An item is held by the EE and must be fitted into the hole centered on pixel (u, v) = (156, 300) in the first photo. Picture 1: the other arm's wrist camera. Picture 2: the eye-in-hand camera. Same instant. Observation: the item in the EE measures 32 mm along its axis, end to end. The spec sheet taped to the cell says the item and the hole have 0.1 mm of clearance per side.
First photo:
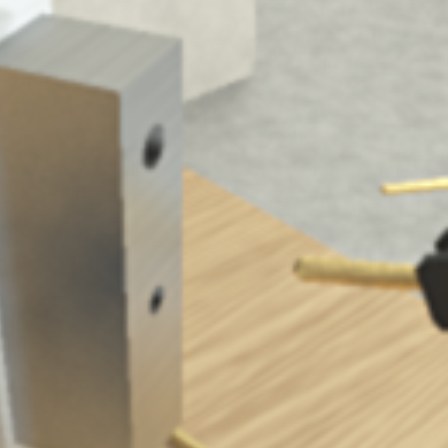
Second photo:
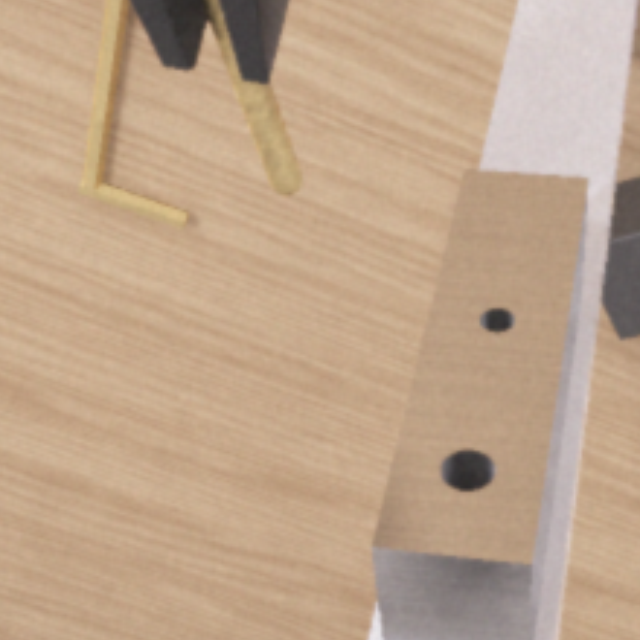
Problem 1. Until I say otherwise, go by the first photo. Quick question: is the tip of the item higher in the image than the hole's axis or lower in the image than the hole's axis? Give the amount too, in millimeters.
higher, 10.8 mm
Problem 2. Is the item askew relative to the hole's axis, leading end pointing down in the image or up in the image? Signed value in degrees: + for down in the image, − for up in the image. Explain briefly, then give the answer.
Leading end at [294, 268]
20 mm back along its center line: [410, 277]
If it were straight, that would be at [405, 296]
The difference has a component of 19.5 px up in the image
At about 6.01 px/mm, that's 19.5 / 6.01 = 3.2 mm
Its back end leans asin(3.2 / 20) = 9° that way, so its leading end points down in the image
=> 9
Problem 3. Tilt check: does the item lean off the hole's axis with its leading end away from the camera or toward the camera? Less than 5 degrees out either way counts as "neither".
neither
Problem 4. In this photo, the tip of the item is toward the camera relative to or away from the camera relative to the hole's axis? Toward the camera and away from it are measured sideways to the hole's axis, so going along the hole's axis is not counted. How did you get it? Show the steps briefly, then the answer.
The first photo: leading end at [294, 268], hole at [156, 300]
The second photo: leading end at [290, 191], hole at [497, 320]
Let g be the gap along the axis, d the offset away from the first photo's camera, and s the offset downward in the first photo
s ≈ -10.8 mm
In the first photo it looks 21.0 mm out along the axis: 0.93 g + 0.37 d + 0.01 s = 21.0
In the second photo it looks -27.2 mm across the axis (right is positive): -0.69 d + 0.72 s = -27.2
Solving: g = 11.5 mm, d = 28.2 mm
=> away
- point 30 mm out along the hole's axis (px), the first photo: [345, 353]
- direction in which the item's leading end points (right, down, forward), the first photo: [-0.95, -0.06, 0.32]
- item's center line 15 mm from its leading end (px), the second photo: [257, 99]
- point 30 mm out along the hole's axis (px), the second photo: [496, 126]
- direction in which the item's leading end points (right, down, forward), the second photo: [0.19, 0.59, 0.79]
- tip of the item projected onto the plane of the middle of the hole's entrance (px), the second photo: [300, 259]
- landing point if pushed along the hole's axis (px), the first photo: [231, 251]
